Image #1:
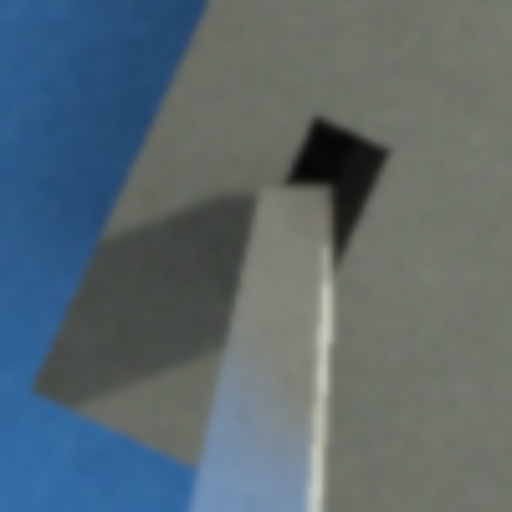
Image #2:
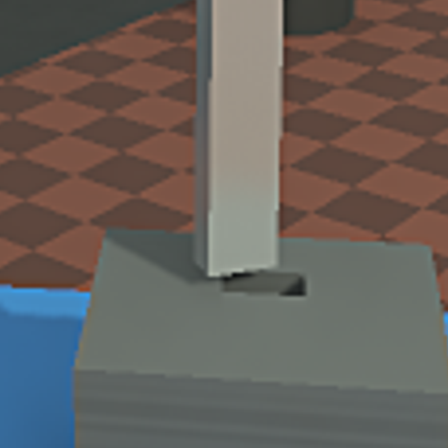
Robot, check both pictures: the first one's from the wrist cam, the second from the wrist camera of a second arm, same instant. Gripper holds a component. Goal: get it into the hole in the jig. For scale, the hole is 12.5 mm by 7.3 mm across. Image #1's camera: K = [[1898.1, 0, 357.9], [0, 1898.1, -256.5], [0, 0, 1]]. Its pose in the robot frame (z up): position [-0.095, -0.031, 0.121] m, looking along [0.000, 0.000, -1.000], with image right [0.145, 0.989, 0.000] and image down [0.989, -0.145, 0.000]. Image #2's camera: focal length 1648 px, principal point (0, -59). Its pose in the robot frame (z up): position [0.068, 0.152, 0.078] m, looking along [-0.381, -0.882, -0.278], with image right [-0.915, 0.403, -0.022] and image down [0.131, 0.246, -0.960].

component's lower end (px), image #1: (295, 251)
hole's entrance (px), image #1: (322, 198)
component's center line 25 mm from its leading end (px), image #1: (284, 344)
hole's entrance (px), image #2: (263, 282)
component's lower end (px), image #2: (234, 263)
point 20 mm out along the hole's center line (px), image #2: (266, 162)
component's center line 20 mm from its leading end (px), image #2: (237, 143)
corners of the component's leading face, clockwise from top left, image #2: (193, 260), (260, 250), (276, 266), (208, 277)
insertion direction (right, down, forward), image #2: [0.02, 0.96, 0.28]
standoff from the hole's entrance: 2.8 mm
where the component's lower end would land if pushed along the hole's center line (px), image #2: (234, 279)
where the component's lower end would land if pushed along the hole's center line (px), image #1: (296, 242)
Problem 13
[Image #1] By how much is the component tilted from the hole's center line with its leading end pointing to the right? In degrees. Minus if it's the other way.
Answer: 0
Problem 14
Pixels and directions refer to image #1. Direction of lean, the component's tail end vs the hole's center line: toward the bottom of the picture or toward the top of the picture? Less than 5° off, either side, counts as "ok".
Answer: ok
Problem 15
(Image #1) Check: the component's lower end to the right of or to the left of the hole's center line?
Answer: left
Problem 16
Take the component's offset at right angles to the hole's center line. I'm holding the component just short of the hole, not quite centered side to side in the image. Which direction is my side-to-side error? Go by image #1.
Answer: Leftward.
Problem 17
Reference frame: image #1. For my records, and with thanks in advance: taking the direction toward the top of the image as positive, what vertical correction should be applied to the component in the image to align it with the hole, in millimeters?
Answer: +3.8 mm
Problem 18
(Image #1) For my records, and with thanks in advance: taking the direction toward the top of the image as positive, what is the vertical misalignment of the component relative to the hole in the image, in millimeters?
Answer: -3.8 mm
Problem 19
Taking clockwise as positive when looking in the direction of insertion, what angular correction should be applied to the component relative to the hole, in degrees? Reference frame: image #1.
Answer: 25°
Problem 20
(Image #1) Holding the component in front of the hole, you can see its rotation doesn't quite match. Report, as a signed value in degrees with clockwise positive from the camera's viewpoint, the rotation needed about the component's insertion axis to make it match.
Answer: +25 degrees
